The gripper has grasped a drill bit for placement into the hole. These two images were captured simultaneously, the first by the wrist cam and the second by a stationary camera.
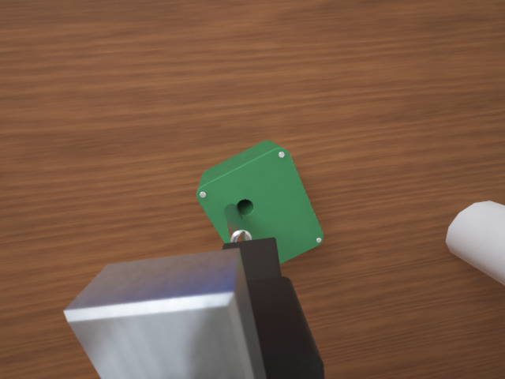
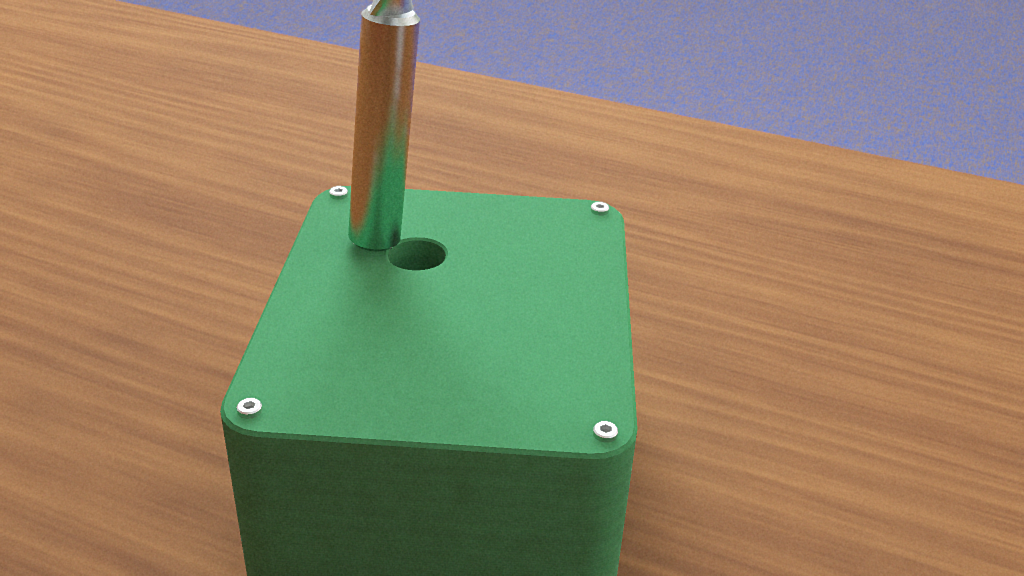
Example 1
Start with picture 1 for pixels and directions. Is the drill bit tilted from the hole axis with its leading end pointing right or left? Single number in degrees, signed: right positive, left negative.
-4.2
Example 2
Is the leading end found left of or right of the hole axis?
left
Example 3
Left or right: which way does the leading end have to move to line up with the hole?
right
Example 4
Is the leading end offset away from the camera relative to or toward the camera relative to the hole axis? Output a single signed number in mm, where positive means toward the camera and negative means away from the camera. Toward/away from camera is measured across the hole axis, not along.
-0.1
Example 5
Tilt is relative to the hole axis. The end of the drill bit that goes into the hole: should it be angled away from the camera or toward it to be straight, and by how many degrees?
Toward the camera, 4.9°
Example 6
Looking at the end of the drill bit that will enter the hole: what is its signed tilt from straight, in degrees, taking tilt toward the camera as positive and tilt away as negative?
-4.9°
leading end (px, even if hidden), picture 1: (231, 210)
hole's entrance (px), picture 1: (245, 207)
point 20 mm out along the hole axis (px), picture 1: (248, 220)
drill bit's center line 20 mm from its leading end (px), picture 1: (234, 220)
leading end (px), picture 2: (374, 241)
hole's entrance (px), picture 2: (416, 253)
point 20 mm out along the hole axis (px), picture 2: (415, 167)
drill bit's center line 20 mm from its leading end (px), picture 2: (380, 153)
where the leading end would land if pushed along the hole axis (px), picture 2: (374, 243)
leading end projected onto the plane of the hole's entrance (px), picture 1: (231, 210)
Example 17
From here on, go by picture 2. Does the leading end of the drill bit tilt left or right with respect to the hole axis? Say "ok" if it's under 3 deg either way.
left
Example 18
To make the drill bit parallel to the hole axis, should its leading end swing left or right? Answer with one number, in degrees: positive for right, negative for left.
5.9
